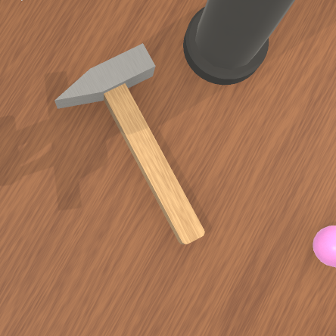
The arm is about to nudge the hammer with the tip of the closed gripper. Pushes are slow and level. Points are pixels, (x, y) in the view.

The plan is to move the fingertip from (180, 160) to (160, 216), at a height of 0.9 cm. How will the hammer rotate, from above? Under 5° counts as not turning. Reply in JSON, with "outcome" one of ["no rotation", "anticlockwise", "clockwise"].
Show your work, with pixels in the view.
In the view, it goes mostly down.
The center of mass is at (115, 86).
The push's line passes right of the center of mass.
Pushing down, right of the center of mass, turns it clockwise.
Answer: {"outcome": "clockwise"}
